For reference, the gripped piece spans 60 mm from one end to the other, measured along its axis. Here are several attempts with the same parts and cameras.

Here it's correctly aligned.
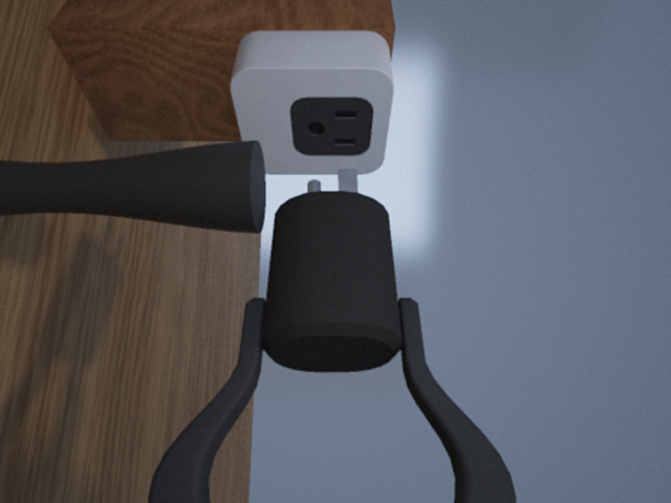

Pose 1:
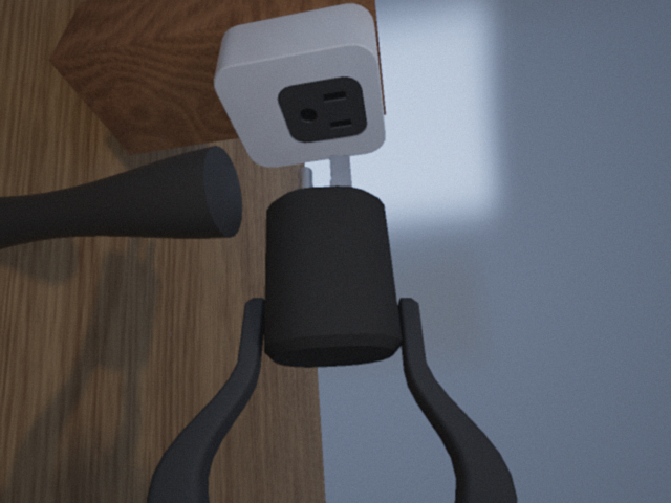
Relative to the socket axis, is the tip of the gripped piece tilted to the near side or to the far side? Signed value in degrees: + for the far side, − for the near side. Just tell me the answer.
-5.4
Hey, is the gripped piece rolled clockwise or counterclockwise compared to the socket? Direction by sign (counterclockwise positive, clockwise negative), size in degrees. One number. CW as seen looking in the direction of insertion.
-10.8
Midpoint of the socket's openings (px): (323, 113)
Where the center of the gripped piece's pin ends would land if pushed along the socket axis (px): (323, 107)

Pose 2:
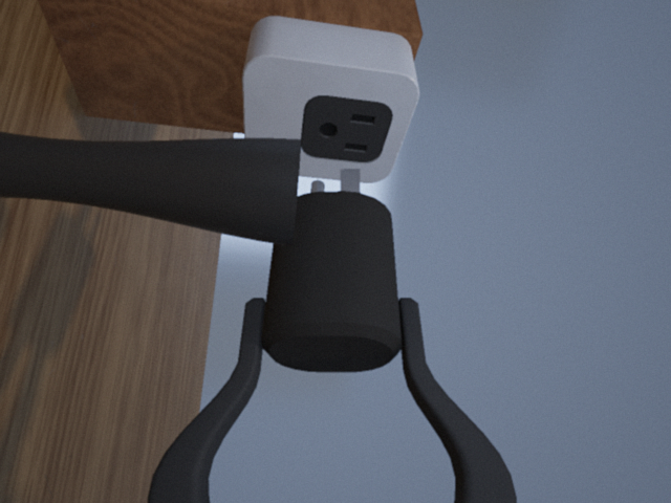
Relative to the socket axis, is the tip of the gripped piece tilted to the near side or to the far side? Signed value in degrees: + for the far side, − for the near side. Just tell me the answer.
0.2
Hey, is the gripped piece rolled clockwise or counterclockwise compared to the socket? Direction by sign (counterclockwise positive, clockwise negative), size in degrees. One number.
10.9
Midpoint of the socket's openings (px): (344, 132)
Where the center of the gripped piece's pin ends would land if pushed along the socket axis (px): (334, 146)

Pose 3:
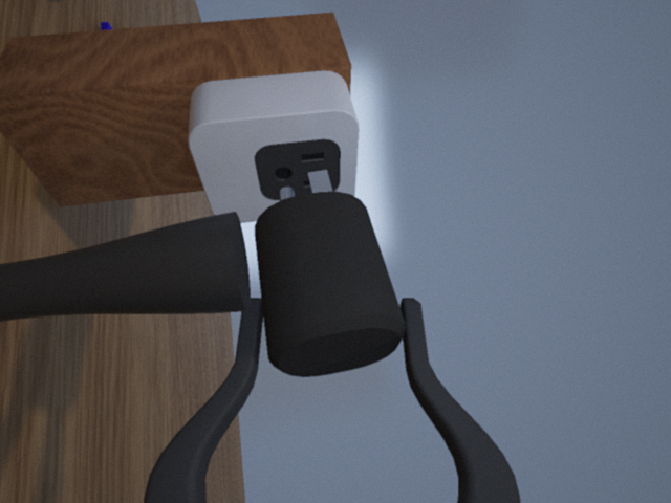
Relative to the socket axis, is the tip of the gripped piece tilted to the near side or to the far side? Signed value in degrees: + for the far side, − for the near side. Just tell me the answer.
-0.2
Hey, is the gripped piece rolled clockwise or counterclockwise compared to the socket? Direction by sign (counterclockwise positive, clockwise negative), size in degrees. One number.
1.3
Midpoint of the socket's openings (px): (299, 172)
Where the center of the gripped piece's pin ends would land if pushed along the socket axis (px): (299, 164)

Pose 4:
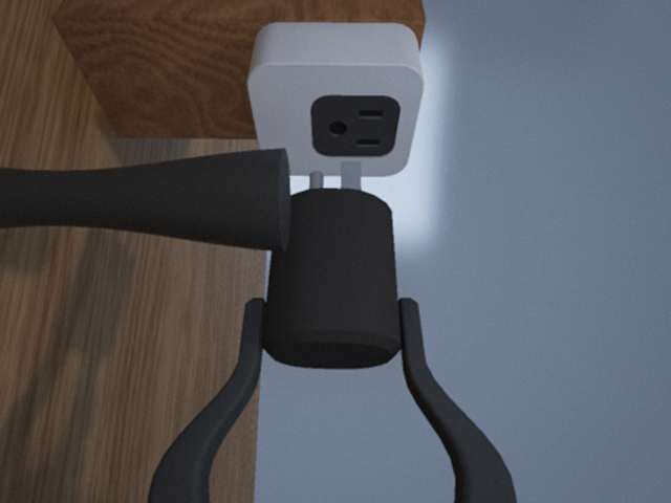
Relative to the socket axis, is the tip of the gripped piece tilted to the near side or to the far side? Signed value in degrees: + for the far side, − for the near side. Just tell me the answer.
-3.9
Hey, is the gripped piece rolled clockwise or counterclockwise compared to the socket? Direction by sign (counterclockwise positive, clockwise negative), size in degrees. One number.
0.0
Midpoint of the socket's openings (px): (354, 129)
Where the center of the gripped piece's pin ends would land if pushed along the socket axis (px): (335, 134)

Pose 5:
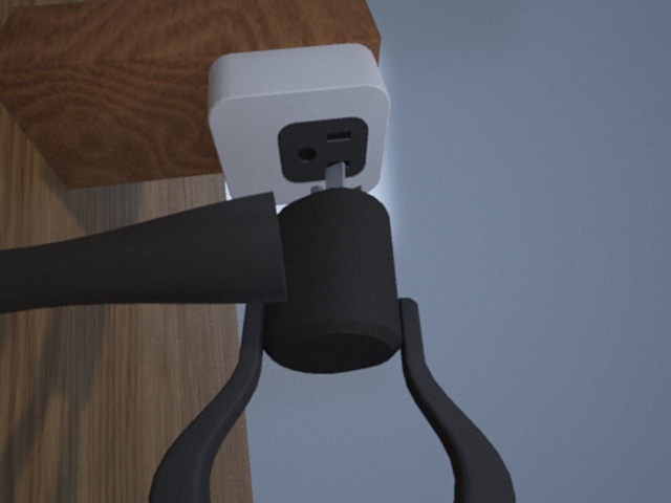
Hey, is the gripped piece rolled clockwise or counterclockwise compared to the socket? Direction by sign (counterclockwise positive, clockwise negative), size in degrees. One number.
31.2
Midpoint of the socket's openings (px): (323, 153)
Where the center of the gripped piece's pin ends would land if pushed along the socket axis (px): (327, 163)

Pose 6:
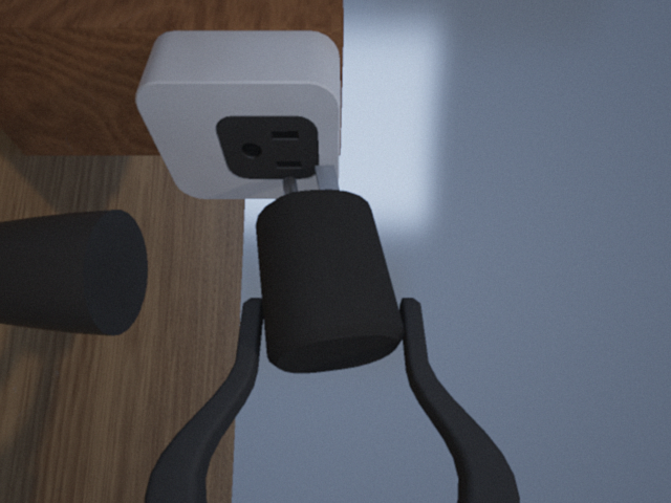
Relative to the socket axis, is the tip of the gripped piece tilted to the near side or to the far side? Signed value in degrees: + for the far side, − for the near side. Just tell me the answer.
1.7
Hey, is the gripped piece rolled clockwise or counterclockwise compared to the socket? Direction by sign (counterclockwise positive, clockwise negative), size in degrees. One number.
-8.4
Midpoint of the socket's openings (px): (270, 150)
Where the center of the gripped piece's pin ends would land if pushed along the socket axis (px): (306, 176)

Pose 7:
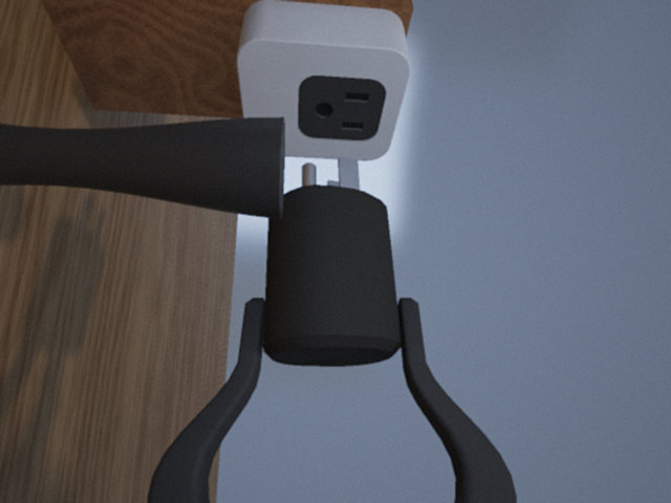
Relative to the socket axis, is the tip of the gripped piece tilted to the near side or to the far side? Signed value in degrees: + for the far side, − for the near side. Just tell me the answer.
-7.2
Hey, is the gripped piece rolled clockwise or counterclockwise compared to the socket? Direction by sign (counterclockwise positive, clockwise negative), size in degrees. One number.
-11.0
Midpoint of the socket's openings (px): (340, 111)
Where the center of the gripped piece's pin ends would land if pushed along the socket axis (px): (326, 112)
